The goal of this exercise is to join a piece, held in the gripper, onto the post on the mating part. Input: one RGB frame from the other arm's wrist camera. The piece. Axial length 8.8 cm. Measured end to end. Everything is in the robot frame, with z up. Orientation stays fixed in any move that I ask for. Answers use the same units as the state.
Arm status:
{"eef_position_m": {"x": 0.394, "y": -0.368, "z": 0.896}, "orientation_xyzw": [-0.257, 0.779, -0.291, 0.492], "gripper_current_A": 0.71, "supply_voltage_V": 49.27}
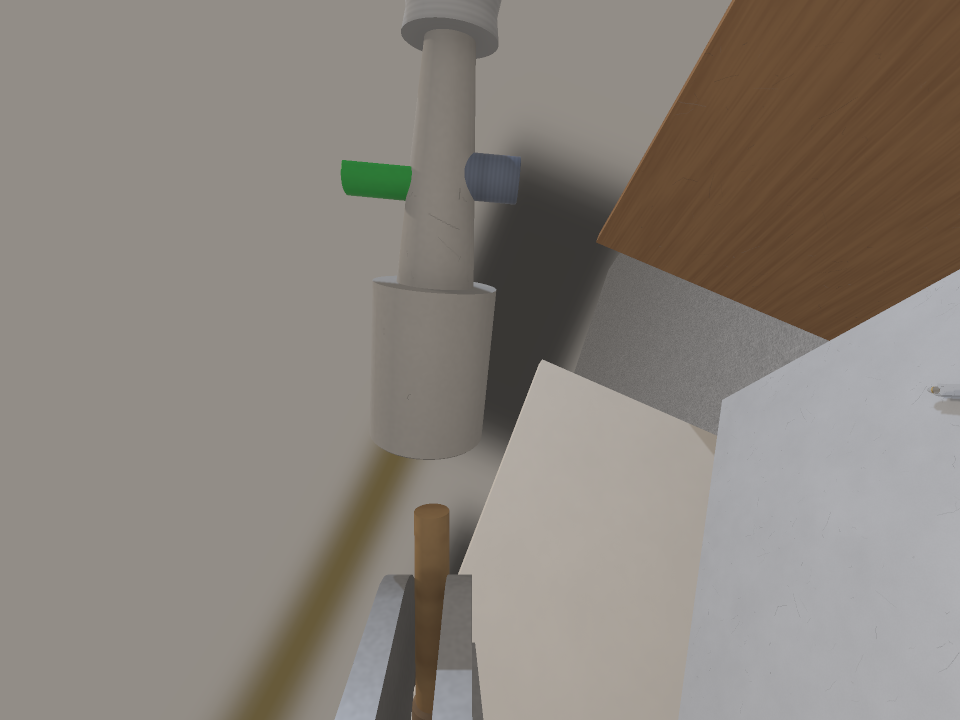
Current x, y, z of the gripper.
{"x": 0.394, "y": -0.368, "z": 0.896}
